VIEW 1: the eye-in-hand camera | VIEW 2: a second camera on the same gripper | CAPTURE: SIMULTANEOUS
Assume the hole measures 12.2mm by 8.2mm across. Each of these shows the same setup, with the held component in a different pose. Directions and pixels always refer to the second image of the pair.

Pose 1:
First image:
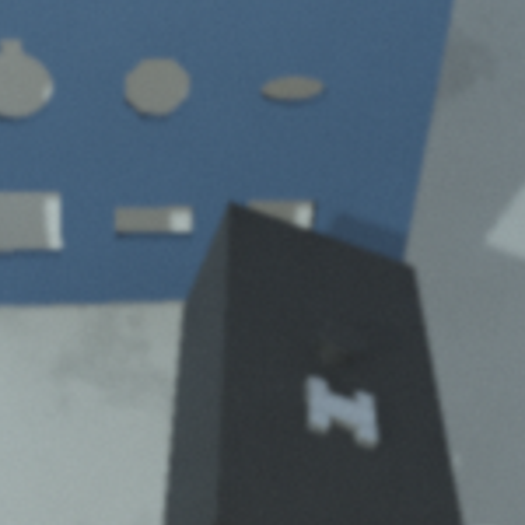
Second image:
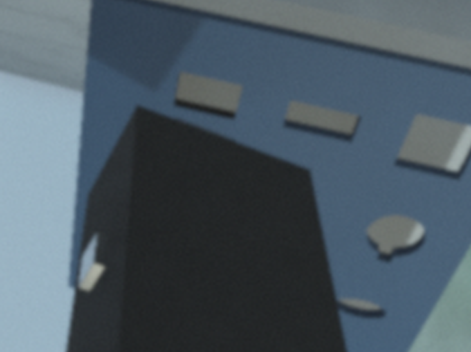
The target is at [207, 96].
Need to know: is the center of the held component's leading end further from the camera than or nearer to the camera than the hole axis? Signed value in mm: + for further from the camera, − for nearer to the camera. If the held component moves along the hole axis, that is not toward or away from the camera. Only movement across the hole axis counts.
+1.7
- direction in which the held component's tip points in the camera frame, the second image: [0.03, -0.63, 0.78]

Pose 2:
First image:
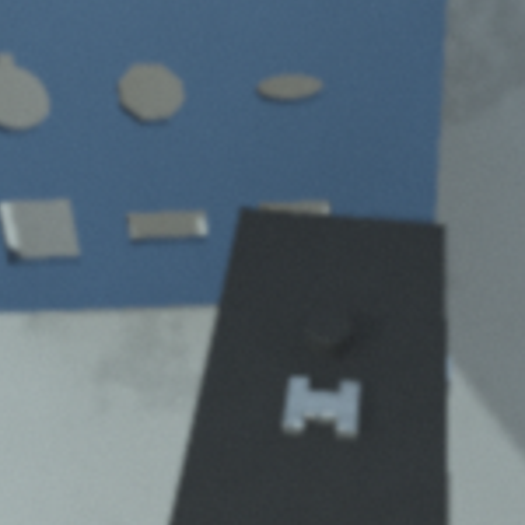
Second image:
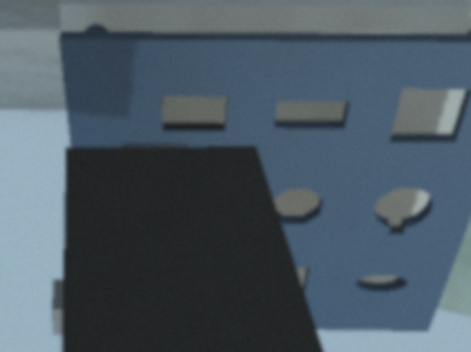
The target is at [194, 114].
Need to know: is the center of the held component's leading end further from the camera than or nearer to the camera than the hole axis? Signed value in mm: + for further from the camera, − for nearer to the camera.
+3.1
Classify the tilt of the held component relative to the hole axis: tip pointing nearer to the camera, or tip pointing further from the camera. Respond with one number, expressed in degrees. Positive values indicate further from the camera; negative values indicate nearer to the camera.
+3
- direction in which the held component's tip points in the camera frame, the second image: [-0.09, -0.59, 0.81]

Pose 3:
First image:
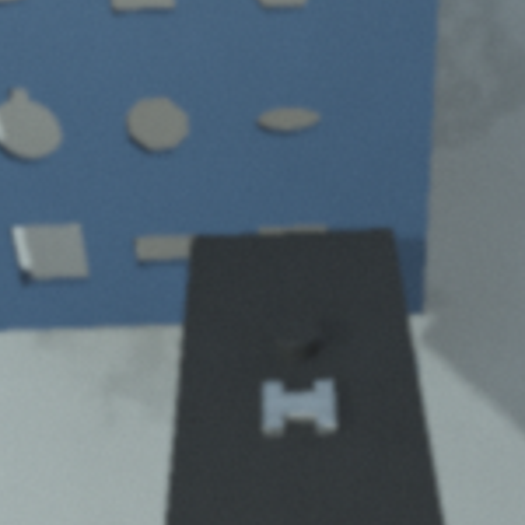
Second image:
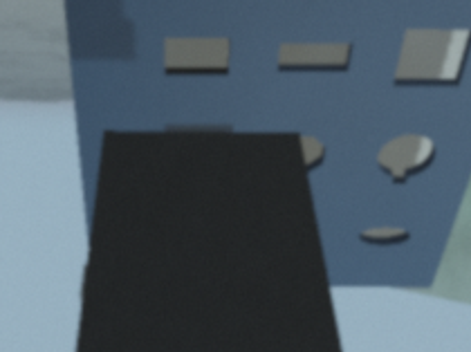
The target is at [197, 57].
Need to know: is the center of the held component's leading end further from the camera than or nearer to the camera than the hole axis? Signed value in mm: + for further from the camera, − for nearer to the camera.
+7.9
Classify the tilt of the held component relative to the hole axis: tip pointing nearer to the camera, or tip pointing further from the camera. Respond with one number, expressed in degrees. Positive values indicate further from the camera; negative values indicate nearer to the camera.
0
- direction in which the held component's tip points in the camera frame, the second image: [0.03, -0.64, 0.77]
